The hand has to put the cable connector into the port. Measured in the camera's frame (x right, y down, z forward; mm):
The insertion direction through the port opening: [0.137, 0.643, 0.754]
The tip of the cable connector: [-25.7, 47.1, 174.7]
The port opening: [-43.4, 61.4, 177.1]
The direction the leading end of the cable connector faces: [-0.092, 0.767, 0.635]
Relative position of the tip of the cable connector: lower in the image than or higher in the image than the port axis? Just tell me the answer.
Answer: higher
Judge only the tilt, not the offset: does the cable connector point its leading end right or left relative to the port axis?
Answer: left
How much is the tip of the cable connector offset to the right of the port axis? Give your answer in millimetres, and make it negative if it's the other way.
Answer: 19.0
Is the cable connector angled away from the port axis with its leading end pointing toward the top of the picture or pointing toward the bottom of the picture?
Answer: down
